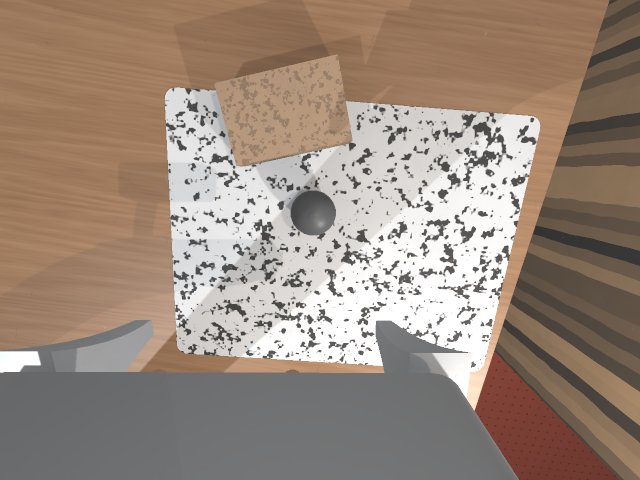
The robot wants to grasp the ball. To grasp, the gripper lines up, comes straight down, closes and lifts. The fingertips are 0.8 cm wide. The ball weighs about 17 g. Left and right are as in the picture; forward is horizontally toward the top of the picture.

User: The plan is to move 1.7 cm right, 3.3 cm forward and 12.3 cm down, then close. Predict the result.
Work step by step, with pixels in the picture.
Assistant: Open fingertips: [252, 212] and [369, 212]
Their height above the table: 2.3 cm
Way in: clear.
The fingers overlap it by 1.5 cm from their tips.
Width at the pads: 3.6 cm
Once gripped, the pads press on it about 10° from head-on.
Weight: about 17 g
Center of mass: [313, 213], 0.1 cm horizontally from the middle of where it's gripped
The pads can hold that.
Answer: It's held firmly, and lifts cleanly.
